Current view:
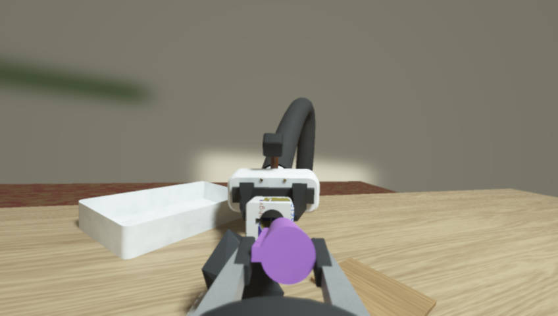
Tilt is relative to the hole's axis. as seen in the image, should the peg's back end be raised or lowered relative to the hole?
it should be lowered.
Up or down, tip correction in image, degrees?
Up 8°
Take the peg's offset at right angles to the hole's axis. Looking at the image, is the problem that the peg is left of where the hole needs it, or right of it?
It's right of it.
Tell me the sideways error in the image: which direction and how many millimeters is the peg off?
Right, 10.9 mm
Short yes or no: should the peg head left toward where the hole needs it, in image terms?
Yes
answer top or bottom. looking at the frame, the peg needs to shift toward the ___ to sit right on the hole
top
